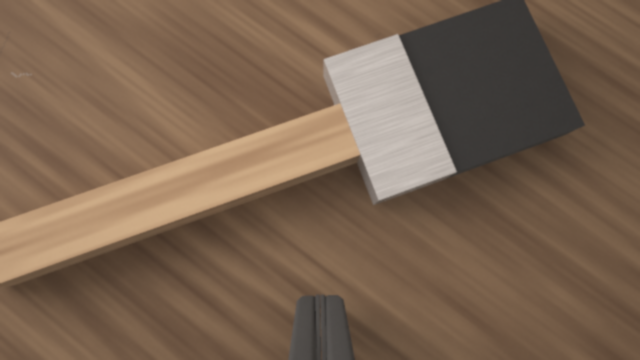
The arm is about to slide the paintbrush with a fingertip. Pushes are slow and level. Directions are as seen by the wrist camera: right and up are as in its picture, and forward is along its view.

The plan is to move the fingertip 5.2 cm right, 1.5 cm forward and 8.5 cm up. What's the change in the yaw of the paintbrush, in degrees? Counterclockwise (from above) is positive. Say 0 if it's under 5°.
26

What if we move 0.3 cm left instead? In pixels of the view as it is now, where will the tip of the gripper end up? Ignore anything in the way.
(309, 300)
